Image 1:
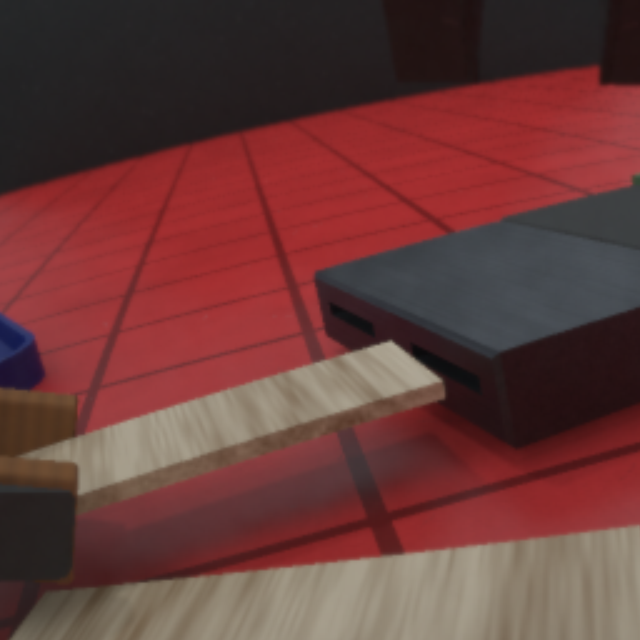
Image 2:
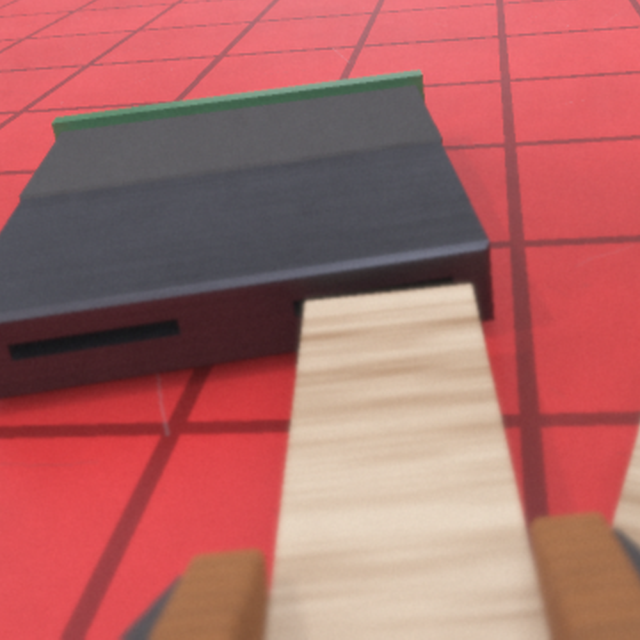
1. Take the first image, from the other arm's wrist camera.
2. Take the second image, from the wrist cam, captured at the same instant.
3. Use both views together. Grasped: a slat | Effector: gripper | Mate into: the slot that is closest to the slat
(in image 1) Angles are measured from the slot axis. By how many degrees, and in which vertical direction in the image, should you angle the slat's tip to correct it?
2° up
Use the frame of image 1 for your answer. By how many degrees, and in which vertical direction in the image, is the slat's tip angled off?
2° down
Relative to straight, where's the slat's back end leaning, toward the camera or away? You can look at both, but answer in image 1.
It's leaning away from the camera.
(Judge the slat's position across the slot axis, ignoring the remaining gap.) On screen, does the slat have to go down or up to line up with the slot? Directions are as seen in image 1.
Down
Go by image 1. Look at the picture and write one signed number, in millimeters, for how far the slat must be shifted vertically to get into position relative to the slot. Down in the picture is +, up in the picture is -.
+1.3 mm
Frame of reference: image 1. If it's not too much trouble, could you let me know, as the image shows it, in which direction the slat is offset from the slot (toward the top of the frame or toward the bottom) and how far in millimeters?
Toward the top of the frame, 1.3 mm
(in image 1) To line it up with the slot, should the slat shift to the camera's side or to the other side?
the other side
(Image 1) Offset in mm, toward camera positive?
2.6 mm
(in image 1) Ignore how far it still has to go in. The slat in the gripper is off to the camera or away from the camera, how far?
To the camera, 2.6 mm.
